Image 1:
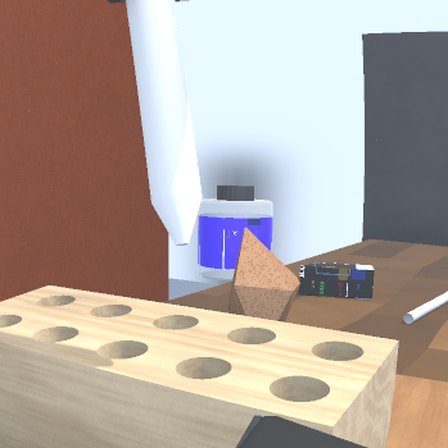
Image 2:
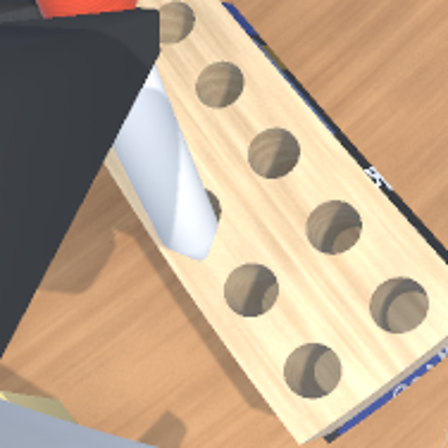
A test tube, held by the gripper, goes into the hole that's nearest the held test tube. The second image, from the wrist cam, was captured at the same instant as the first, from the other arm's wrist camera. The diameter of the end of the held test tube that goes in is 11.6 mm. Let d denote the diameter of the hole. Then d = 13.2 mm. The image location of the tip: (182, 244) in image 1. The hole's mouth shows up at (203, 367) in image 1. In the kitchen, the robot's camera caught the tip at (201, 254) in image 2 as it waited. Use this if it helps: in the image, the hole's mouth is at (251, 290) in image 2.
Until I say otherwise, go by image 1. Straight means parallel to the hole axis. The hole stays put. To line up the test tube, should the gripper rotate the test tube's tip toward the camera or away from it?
Rotate the tip 21.2° away from the camera.
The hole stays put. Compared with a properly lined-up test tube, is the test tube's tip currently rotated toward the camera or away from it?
The tip is rotated 21.2° toward the camera.
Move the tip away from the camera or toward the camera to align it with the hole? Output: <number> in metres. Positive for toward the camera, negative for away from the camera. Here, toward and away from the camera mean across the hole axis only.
0.0029
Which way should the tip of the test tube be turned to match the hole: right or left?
Left
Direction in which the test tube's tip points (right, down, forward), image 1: [0.10, 0.99, -0.08]
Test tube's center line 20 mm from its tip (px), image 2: (175, 200)
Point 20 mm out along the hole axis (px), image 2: (225, 279)
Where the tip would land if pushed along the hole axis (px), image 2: (240, 273)
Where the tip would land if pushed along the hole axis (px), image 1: (187, 363)
